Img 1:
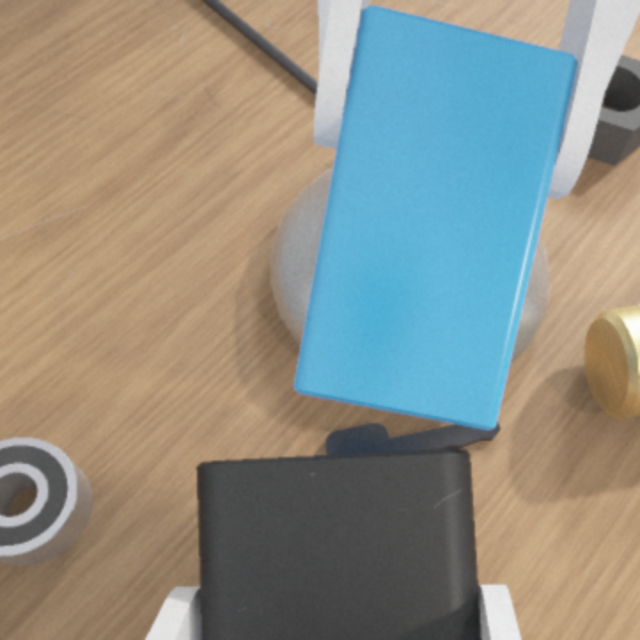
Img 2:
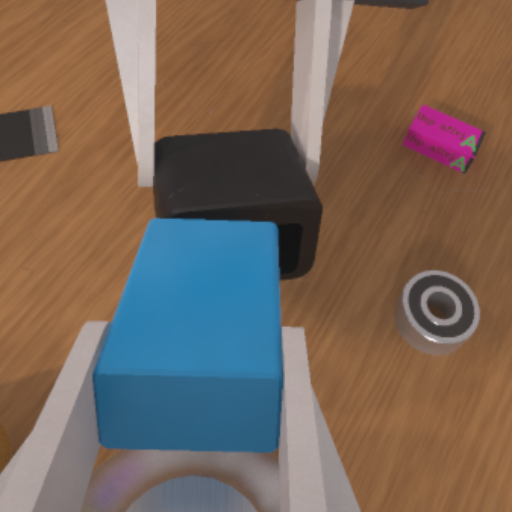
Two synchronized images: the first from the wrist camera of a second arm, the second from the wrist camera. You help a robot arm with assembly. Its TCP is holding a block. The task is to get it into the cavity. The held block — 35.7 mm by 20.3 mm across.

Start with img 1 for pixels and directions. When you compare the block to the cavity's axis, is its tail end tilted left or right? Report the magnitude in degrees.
Right, 14°

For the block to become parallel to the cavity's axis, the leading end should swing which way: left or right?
Right

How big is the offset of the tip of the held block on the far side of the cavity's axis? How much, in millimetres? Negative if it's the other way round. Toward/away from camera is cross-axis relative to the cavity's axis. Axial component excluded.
-12

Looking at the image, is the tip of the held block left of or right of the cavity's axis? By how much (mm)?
Right, 11 mm

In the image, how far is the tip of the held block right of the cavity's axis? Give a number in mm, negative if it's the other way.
11

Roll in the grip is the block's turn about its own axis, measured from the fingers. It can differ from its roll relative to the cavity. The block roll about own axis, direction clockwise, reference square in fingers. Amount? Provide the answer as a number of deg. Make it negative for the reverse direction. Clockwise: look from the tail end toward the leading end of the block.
0

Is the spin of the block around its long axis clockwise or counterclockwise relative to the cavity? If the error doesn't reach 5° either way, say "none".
none

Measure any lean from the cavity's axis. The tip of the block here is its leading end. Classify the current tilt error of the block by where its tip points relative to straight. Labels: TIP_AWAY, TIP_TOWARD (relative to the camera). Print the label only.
TIP_AWAY

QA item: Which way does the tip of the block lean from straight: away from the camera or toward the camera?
The tip leans 14° away from the camera.
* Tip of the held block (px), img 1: (392, 404)
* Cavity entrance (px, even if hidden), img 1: (337, 458)
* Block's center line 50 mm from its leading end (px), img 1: (449, 123)
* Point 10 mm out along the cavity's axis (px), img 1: (335, 408)
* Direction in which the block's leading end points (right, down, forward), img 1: [-0.20, 0.97, 0.15]
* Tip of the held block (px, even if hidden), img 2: (213, 250)
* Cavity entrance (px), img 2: (242, 254)
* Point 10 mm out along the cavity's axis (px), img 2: (248, 278)
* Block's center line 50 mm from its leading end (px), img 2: (194, 371)
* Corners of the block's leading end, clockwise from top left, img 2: (151, 219), (275, 223), (272, 280), (154, 277)
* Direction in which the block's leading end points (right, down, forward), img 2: [-0.01, -0.42, 0.91]
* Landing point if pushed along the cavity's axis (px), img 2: (208, 229)
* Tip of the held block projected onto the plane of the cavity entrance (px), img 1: (395, 453)

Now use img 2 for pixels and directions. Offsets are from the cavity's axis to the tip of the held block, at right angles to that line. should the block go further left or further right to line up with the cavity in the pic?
further right

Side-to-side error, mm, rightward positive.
-8 mm
